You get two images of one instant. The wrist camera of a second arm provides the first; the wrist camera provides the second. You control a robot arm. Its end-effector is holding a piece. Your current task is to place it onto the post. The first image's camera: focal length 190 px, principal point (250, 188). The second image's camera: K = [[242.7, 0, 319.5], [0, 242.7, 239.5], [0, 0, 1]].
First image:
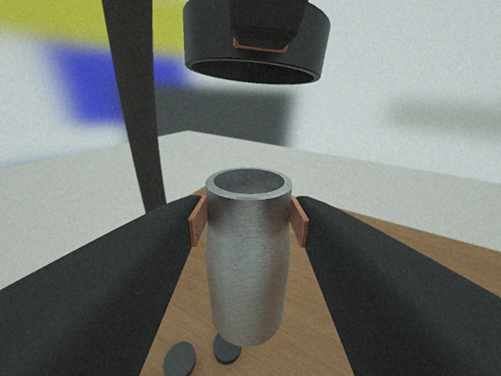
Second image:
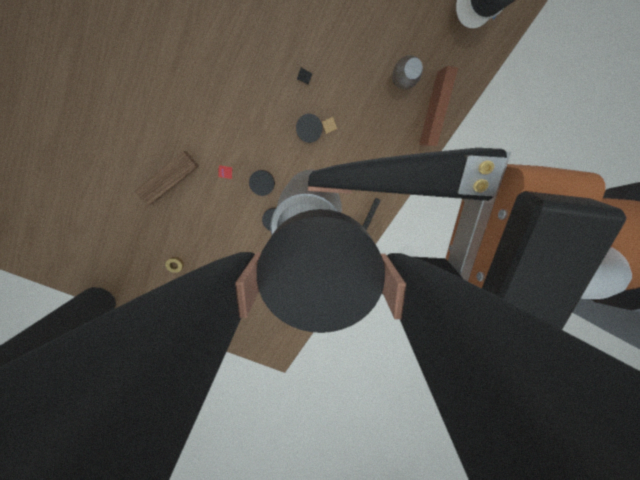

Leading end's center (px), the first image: (253, 75)
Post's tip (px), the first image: (249, 179)
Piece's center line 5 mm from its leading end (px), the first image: (254, 57)
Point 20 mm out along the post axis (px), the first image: (249, 133)
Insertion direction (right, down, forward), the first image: [-0.02, 0.92, 0.39]
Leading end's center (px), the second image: (320, 264)
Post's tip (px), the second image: (306, 230)
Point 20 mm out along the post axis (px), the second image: (304, 245)
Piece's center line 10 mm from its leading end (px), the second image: (320, 276)
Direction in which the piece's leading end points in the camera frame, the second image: [0.01, -0.32, 0.95]
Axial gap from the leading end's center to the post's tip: 39.5 mm
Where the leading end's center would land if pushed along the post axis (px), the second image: (320, 229)
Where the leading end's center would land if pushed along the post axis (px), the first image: (251, 185)
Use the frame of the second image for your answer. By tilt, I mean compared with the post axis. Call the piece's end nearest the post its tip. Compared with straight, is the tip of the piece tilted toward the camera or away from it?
The tip is tilted 4° away from the camera.
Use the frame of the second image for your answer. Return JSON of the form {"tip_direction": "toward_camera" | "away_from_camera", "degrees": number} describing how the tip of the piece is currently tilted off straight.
{"tip_direction": "away_from_camera", "degrees": 4}
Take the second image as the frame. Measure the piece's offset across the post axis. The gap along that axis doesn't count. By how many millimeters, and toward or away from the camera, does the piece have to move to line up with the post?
1.0 mm away from the camera.
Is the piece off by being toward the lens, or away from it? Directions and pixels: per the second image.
Toward the lens, 1.0 mm.
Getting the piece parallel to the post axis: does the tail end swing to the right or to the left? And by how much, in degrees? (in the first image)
4° left
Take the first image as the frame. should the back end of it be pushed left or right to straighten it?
left
